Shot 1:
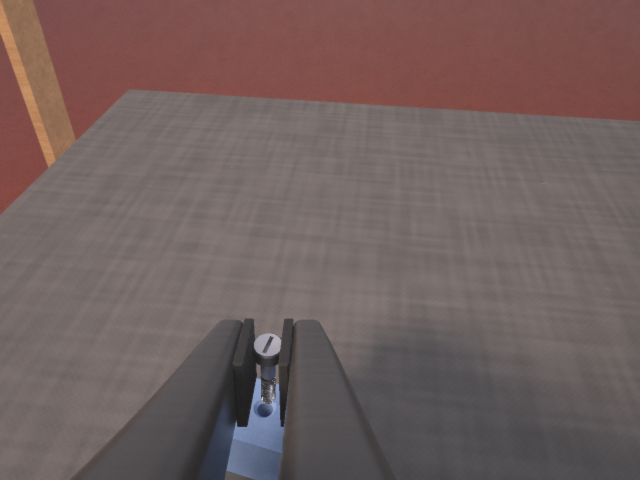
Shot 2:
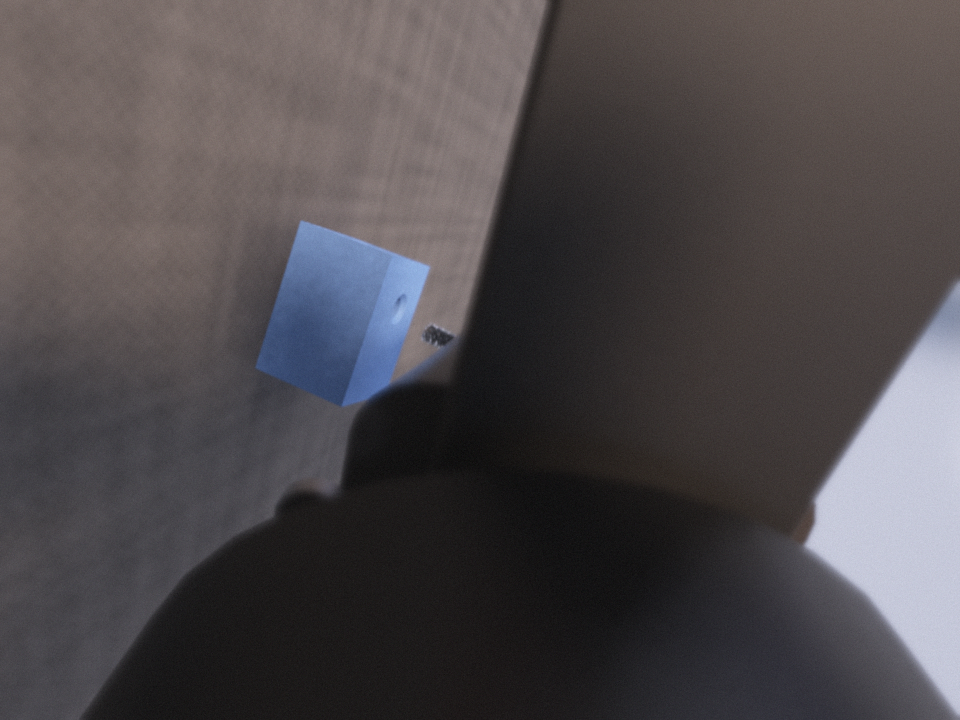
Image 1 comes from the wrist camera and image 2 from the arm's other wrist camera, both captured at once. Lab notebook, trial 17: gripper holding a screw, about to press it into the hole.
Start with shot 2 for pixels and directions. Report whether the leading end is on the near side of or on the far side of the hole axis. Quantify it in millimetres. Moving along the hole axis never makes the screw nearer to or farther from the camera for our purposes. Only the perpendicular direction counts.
1.0 mm to the near side

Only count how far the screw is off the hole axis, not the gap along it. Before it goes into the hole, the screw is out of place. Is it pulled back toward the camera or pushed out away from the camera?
Pulled back
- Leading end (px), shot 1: [268, 397]
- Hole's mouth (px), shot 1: [264, 407]
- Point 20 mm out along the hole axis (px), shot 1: [261, 362]
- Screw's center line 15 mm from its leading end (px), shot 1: [268, 364]
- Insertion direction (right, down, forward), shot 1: [-0.02, 0.78, 0.62]
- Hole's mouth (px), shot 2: [399, 309]
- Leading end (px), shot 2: [426, 331]
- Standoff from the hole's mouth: 7.4 mm
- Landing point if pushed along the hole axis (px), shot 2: [393, 318]
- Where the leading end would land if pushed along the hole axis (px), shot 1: [269, 413]

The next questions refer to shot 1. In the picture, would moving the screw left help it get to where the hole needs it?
Yes

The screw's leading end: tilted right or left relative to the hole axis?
Left

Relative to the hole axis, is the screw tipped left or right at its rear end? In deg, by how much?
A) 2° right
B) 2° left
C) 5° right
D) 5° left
A
